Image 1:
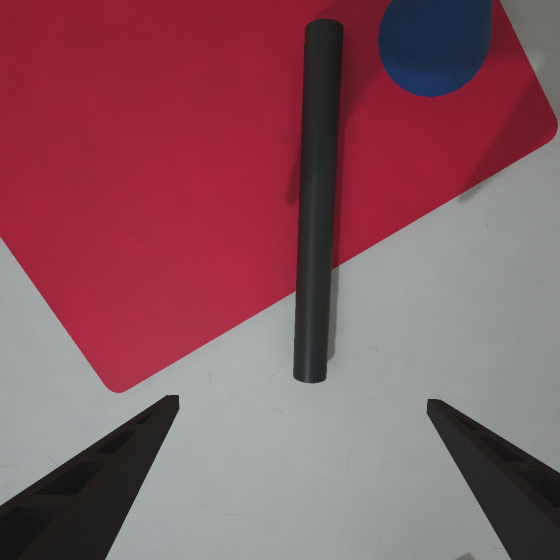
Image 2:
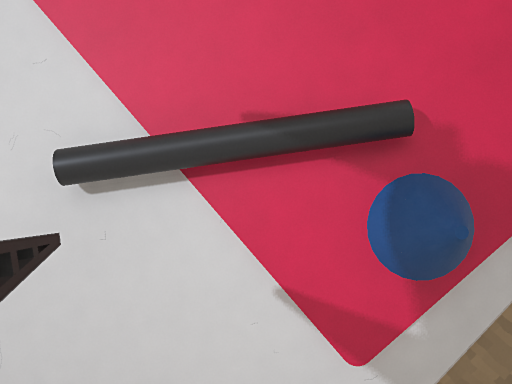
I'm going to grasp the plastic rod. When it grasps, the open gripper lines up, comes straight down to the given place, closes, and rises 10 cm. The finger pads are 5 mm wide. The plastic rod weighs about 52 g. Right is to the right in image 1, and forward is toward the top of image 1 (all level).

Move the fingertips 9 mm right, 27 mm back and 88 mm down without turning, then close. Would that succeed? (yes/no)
yes

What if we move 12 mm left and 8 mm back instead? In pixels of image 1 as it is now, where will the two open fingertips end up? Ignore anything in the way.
[146, 424] and [390, 428]

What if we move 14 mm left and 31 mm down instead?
[168, 367] and [367, 369]

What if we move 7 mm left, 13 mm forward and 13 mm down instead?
[170, 353] and [397, 355]

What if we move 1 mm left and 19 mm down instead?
[190, 378] and [405, 381]

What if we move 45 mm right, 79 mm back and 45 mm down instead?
[302, 507] and [476, 511]

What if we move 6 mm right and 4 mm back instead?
[196, 412] and [443, 416]

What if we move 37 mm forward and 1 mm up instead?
[173, 298] and [435, 300]

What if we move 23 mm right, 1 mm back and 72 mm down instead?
[262, 339] and [422, 341]
